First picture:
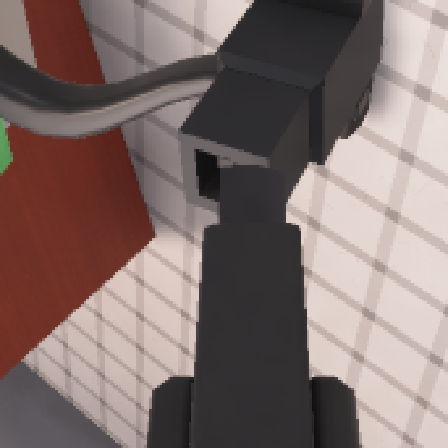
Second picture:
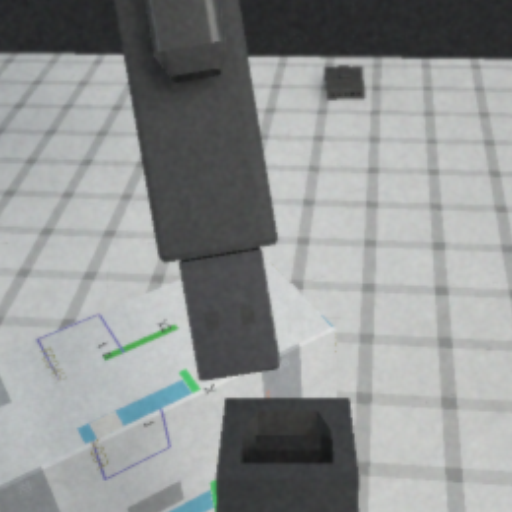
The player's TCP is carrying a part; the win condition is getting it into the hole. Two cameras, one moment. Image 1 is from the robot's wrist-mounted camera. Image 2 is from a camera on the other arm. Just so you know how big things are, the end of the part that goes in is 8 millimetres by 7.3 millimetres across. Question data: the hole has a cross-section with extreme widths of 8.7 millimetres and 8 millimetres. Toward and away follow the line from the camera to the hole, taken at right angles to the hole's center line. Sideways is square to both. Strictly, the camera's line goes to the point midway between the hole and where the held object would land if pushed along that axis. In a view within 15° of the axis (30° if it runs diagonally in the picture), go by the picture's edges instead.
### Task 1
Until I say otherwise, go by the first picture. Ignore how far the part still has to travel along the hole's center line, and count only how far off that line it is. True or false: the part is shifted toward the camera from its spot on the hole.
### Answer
True
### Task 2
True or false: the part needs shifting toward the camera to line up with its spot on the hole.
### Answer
False
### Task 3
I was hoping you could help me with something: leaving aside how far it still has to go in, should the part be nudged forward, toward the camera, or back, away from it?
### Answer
back
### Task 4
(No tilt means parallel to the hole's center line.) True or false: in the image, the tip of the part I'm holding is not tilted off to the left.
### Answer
False
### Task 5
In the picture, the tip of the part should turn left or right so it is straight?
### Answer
right
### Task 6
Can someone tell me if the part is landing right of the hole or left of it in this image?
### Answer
It's landing right of it.
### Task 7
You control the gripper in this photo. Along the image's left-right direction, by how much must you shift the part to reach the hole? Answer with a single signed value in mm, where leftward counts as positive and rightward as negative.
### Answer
+4 mm
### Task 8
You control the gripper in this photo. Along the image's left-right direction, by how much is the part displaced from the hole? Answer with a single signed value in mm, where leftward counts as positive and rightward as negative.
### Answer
-4 mm
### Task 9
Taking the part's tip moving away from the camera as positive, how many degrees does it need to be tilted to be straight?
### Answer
-19.4°
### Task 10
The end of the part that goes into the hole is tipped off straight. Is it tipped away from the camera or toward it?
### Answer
away
